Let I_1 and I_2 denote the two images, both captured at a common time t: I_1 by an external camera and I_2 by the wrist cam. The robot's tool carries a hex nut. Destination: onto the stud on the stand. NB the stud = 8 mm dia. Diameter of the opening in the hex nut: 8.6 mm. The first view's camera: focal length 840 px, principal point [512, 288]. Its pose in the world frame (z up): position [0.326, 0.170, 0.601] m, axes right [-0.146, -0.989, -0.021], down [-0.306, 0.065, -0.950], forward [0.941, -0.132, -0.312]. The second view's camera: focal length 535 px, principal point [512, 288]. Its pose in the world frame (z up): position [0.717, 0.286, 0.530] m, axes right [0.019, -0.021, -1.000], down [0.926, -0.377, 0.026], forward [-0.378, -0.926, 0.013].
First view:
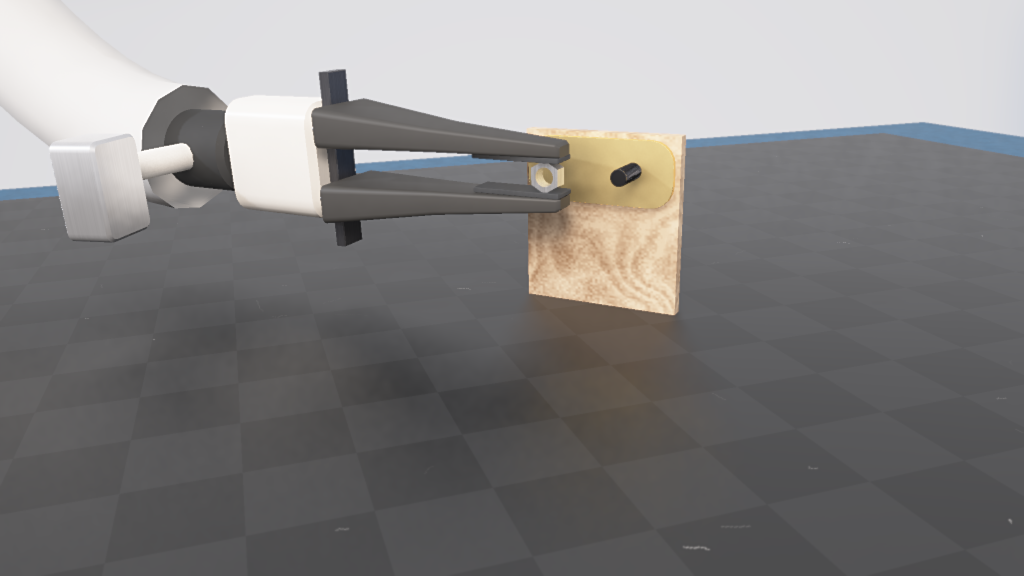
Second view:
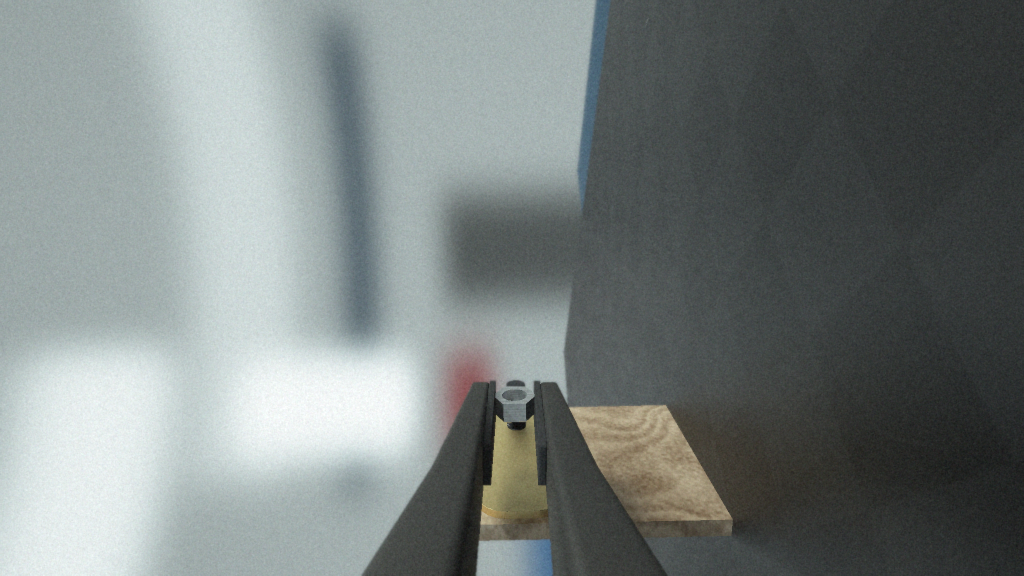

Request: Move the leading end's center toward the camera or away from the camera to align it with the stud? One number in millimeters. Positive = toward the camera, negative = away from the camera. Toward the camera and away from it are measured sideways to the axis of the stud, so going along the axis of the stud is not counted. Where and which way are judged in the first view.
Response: 27
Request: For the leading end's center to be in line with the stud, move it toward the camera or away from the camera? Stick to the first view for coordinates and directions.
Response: Toward
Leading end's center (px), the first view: [551, 174]
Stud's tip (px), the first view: [618, 178]
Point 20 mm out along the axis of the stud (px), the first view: [599, 187]
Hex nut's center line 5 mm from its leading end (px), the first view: [546, 176]
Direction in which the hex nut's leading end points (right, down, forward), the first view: [0.49, -0.29, 0.82]
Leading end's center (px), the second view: [515, 413]
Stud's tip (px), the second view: [515, 383]
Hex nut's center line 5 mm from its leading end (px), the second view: [514, 399]
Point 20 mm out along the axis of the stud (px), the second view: [514, 336]
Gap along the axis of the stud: 3 mm
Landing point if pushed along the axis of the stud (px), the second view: [515, 421]
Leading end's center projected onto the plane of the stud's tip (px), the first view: [554, 173]
